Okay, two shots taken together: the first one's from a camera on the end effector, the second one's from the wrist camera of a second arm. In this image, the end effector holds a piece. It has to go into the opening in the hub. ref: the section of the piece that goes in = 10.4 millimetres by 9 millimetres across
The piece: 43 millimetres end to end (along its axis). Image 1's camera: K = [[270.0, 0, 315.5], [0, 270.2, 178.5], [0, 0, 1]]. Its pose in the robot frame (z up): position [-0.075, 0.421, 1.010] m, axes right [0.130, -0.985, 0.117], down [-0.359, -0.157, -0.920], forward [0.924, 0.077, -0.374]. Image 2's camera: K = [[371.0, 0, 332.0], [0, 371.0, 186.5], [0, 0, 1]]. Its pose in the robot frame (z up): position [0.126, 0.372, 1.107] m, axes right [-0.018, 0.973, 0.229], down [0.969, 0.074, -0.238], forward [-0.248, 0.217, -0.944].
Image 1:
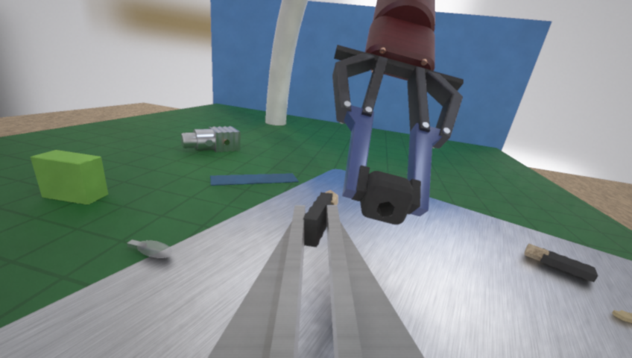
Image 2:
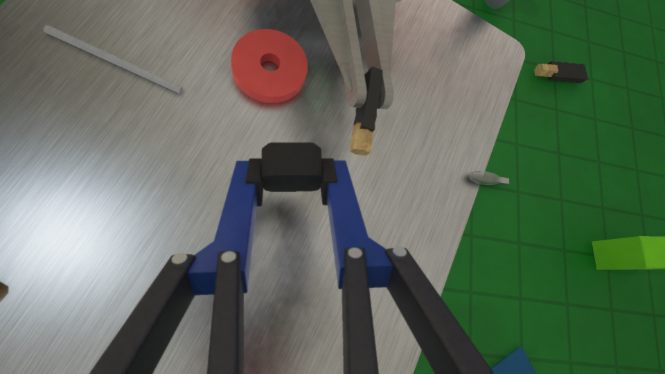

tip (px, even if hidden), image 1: (330, 198)
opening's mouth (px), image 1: (385, 209)
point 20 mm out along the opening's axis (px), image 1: (391, 229)
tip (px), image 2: (359, 152)
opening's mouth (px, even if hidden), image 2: (293, 153)
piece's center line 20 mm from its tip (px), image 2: (365, 114)
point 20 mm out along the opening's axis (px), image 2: (292, 115)
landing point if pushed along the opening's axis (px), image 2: (360, 154)
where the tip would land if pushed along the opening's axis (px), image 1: (330, 197)

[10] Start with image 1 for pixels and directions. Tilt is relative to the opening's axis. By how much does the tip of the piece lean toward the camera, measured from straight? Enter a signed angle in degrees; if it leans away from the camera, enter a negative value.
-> -9°

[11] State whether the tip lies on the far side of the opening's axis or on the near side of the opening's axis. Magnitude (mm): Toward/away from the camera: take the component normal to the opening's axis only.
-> 11.5 mm to the near side

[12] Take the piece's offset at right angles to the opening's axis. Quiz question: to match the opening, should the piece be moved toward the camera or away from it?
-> Away from it

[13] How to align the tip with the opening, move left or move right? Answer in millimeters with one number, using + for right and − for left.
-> 30.3

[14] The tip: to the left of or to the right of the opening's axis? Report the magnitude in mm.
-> 30.3 mm left

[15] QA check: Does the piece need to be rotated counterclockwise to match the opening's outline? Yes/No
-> No

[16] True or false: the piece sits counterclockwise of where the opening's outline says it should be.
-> True.

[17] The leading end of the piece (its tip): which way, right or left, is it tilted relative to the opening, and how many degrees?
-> Right, 8°

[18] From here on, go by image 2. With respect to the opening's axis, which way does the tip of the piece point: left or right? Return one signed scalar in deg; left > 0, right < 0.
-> 12

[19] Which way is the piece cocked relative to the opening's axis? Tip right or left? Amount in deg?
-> 12 degrees left
